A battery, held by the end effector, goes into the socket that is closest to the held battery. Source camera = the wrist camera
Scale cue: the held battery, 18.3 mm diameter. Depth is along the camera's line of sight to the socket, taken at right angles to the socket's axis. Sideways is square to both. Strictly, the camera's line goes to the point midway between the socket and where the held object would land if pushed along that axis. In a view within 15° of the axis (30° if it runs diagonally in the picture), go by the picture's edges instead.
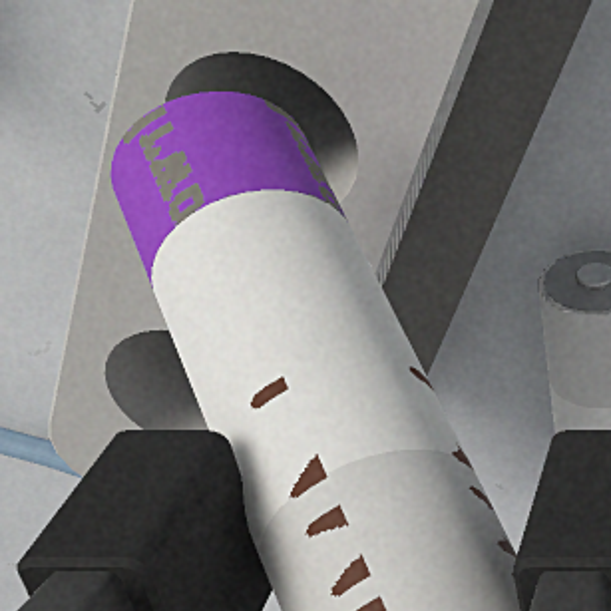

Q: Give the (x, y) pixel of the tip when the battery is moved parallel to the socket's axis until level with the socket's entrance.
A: (252, 105)
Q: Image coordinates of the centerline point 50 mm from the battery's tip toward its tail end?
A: (393, 564)
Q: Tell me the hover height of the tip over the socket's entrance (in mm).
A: 12.2 mm
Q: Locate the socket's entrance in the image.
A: (262, 139)
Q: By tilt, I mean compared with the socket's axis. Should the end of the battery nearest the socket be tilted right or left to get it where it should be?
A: right
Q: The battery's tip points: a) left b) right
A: a
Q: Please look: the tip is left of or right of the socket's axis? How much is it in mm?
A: left, 2.6 mm
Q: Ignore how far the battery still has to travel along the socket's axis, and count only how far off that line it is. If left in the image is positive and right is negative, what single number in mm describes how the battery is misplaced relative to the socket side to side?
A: +2.6 mm
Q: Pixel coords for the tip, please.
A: (212, 166)
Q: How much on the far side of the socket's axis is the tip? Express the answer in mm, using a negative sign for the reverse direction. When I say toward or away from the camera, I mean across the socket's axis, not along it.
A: -3.0
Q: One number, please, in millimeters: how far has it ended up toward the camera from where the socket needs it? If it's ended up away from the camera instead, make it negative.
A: +3.0 mm
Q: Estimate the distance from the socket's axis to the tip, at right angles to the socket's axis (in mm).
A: 4.0 mm
